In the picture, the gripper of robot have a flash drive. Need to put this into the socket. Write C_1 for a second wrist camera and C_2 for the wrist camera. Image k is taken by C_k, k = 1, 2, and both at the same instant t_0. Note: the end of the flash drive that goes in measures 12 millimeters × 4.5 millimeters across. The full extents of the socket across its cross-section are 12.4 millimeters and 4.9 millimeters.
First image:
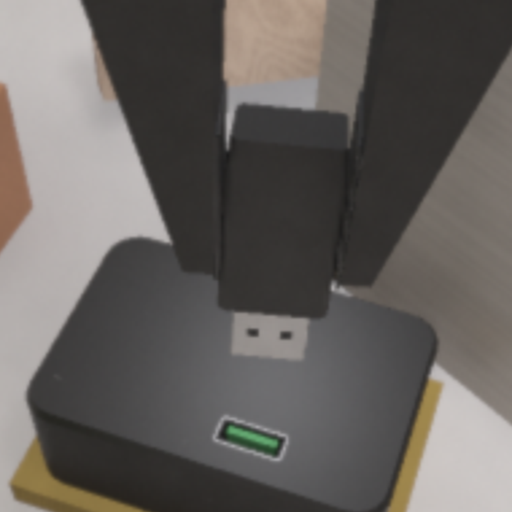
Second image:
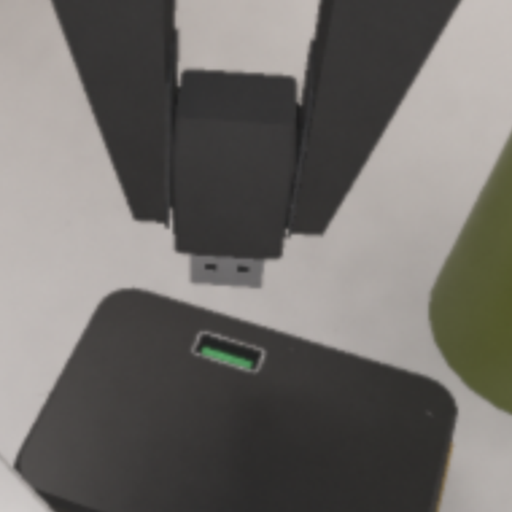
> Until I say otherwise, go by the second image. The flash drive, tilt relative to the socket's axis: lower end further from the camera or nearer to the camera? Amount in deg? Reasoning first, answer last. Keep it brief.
Lower end at [226, 275]
30 mm back along its center line: [233, 160]
If it were straight, that would be at [240, 141]
The difference has a component of 18.6 px nearer to the camera
At about 4.82 px/mm, that's 18.6 / 4.82 = 3.9 mm
Its top leans asin(3.9 / 30) = 7° that way, so its lower end points further from the camera
Final answer: Further, 7°
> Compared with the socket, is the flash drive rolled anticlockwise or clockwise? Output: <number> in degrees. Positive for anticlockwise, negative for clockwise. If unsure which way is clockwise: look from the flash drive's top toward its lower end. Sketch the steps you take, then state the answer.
Across its lower end, its midline runs from [191, 272] to [262, 278]
Matched to the socket, that would run from [193, 265] to [260, 285]
So it's rolled about 15° anticlockwise
Final answer: 15
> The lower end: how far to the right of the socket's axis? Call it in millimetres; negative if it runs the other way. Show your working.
Lower end at [226, 275], socket at [228, 351]
Gap along the axis ≈ 25.2 mm
Pushed straight in, it lands at [218, 361]
Its miss has a component of 9.3 px to the left
Scale that way ≈ 5.28 px/mm
Offset = 9.3 / 5.28 = 1.8 mm
Final answer: -1.8
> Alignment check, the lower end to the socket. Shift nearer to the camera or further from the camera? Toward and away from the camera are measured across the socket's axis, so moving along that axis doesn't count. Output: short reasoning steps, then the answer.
The second image: lower end at [226, 275], socket at [228, 351]
The first image: lower end at [267, 348], socket at [251, 438]
Let g be the gap along the axis, d the offset away from the second image's camera, and s the offset to the right in the second image
s ≈ -1.8 mm
In the second image it looks 12.7 mm out along the axis: 0.58 g + 0.81 d + 0.01 s = 12.7
In the first image it looks 15.0 mm out along the axis: 0.51 g - 0.86 d + 0.05 s = 15.0
Solving: g = 25.4 mm, d = -2.5 mm
Final answer: Further
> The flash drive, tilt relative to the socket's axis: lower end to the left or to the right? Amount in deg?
Right, 1°
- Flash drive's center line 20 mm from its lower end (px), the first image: [277, 256]
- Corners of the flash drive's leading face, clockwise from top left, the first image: [232, 335], [304, 341], [303, 361], [230, 354]
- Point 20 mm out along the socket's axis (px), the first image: [254, 377]
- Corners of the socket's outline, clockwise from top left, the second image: [202, 332], [263, 351], [255, 371], [193, 351]
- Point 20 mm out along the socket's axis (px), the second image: [236, 284]
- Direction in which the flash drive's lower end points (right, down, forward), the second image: [-0.03, 0.50, 0.87]
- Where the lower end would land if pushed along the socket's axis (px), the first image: [261, 428]
